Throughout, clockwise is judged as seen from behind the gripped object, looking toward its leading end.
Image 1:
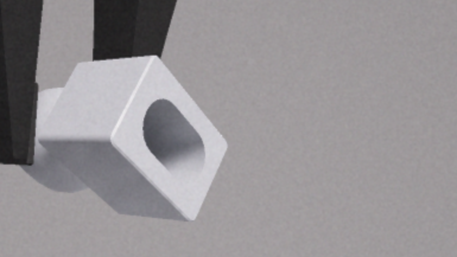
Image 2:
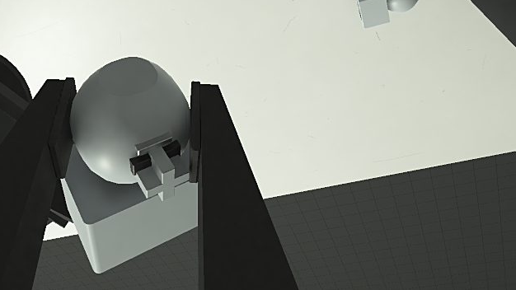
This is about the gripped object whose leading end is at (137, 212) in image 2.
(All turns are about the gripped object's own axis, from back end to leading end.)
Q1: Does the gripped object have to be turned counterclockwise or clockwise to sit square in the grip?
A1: clockwise
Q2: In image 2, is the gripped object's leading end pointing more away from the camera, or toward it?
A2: away
